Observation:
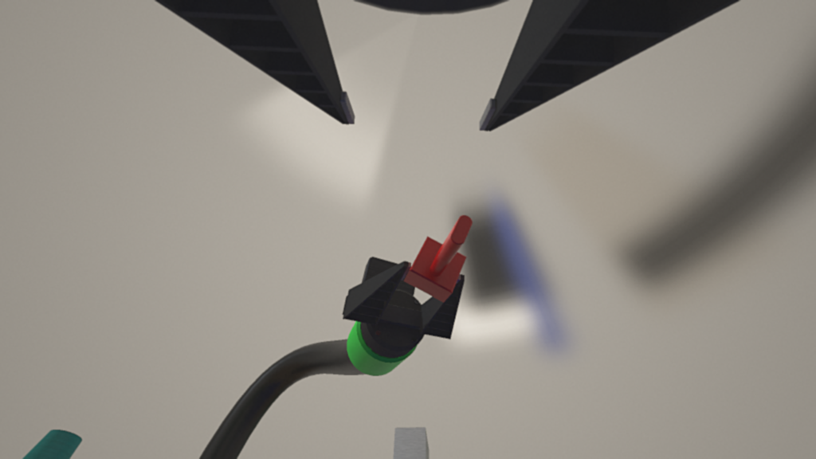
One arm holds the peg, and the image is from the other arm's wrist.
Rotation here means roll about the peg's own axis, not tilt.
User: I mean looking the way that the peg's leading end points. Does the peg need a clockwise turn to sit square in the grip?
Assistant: yes
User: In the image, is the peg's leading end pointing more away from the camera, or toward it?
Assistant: toward
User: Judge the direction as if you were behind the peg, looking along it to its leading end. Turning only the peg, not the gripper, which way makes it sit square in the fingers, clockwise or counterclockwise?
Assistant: clockwise
